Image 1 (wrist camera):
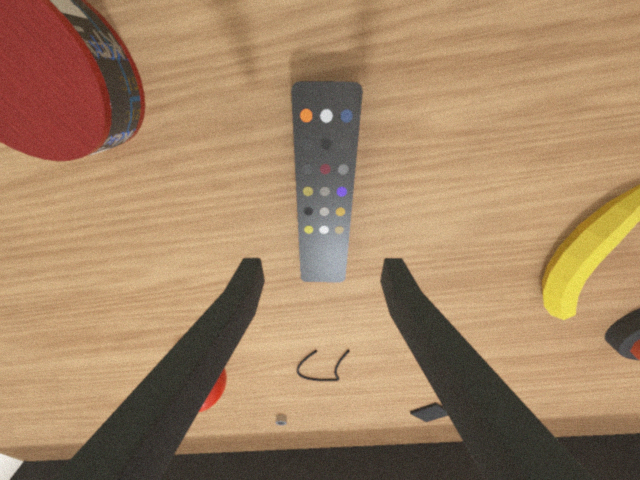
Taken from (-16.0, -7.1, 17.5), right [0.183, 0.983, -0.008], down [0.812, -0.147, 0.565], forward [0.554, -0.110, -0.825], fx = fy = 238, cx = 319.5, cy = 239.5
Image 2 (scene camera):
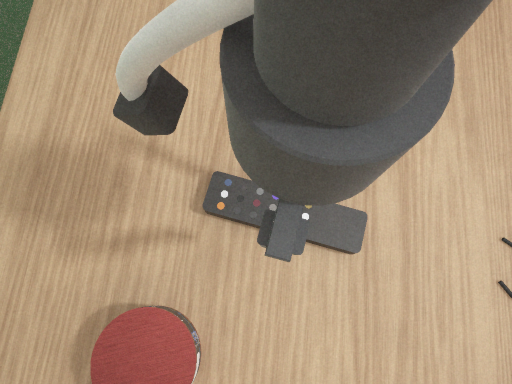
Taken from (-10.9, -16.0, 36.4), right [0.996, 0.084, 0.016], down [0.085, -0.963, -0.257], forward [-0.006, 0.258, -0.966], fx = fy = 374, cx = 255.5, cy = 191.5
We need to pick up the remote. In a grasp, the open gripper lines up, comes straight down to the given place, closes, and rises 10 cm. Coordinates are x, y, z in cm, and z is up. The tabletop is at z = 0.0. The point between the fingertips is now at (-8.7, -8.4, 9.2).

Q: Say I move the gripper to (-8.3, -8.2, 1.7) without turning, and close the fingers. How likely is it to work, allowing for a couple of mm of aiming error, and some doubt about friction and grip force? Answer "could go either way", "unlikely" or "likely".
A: could go either way

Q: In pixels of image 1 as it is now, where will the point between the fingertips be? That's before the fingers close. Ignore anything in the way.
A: (327, 205)

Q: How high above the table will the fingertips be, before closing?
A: 1.7 cm

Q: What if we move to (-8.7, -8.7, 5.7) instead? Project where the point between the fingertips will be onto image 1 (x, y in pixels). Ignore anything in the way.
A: (317, 231)

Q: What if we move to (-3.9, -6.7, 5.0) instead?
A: (357, 277)

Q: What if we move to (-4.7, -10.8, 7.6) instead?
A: (297, 305)

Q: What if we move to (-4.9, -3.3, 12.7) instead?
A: (462, 378)
